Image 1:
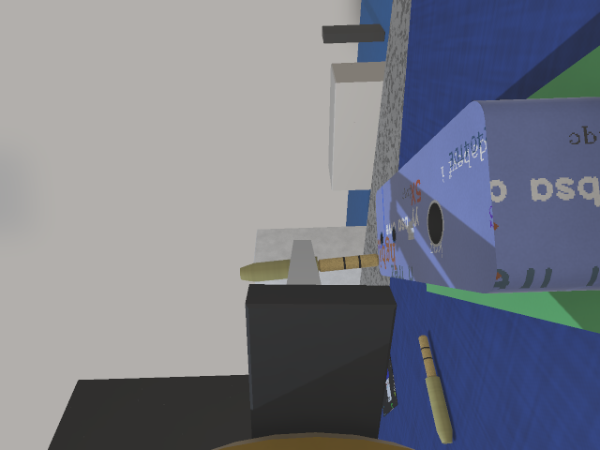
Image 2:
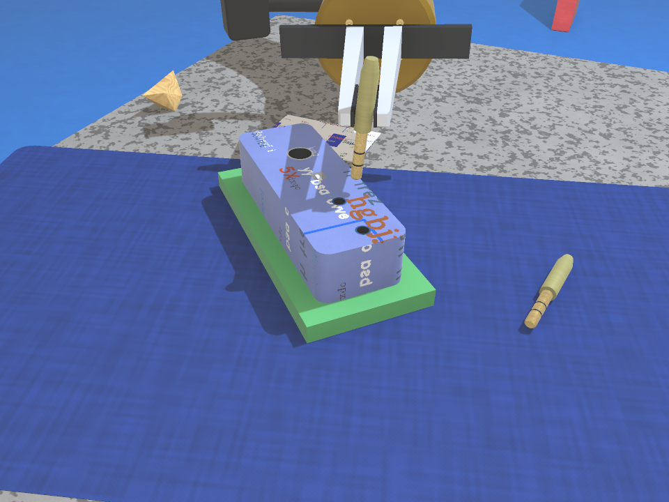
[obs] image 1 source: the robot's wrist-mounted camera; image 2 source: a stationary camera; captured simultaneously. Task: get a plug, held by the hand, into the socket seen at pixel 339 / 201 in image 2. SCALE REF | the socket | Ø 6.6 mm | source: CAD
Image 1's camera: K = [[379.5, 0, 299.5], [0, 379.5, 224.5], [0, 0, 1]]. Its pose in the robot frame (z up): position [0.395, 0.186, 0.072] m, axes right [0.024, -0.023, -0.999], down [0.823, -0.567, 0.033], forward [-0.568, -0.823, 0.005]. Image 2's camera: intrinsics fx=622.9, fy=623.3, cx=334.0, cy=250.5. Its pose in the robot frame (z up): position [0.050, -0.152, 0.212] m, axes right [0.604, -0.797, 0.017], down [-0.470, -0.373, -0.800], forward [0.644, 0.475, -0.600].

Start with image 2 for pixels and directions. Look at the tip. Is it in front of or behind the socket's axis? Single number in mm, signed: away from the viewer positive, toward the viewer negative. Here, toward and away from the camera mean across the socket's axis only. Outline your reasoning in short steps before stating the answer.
Image 2: tip at (355, 177), socket at (339, 201)
Image 1: tip at (378, 259), socket at (394, 235)
Let g be the gap along the axis, d the offset away from image 2's camera, and s the offset to the right in image 2
s ≈ 8.8 mm
In image 2 it looks 13.4 mm out along the axis: 0.85 g + 0.53 d - 0.01 s = 13.4
In image 1 it looks 8.0 mm out along the axis: 0.97 g - 0.22 d + 0.09 s = 8.0
Solving: g = 9.7 mm, d = 9.9 mm
Final answer: 9.9

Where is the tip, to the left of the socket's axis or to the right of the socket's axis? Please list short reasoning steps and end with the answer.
Tip at (355, 177), socket at (339, 201)
Gap along the axis ≈ 9.7 mm
Pushed straight in, it lands at (355, 192)
Its miss has a component of 15.5 px to the right
Scale that way ≈ 1.77 px/mm
Offset = 15.5 / 1.77 = 8.8 mm
Final answer: right

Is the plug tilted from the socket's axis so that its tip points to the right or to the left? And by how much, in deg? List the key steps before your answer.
Tip at (355, 177)
50 mm back along its center line: (367, 94)
If it were straight, that would be at (359, 93)
The difference has a component of 7.8 px to the right
At about 1.94 px/mm, that's 7.8 / 1.94 = 4.0 mm
Its back end leans asin(4.0 / 50) = 5° that way, so its tip points to the left
Final answer: left, 5°

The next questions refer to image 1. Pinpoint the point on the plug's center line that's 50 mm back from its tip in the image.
(278, 269)

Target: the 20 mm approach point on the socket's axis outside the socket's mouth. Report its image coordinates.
(354, 236)

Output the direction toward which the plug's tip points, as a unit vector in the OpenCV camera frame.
[0.99, -0.11, -0.04]

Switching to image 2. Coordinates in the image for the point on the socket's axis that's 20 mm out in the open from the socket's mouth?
(340, 170)

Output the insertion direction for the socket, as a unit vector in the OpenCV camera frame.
[-0.02, 0.80, 0.60]

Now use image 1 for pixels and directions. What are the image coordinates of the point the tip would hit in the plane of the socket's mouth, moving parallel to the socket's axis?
(397, 259)

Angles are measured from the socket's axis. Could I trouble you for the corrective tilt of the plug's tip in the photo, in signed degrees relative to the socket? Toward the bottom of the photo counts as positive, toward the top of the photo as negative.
+4°

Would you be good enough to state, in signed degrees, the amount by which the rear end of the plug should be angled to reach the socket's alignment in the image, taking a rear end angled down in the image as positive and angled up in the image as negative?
-4°
